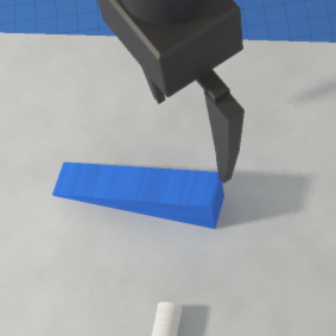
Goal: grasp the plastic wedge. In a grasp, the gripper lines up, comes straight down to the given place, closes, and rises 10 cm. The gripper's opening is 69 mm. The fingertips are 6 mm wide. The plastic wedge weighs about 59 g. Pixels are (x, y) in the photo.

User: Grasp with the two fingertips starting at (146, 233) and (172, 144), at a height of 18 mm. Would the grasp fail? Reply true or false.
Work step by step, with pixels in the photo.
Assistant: Way in: clear.
The fingers overlap it by 9 mm from their tips.
Width at the pads: 25 mm
Once gripped, the pads press on it head-on.
Weight: about 59 g
Center of mass: (159, 192), 2 mm horizontally from the middle of where it's gripped
The pads can hold that.
Answer: false
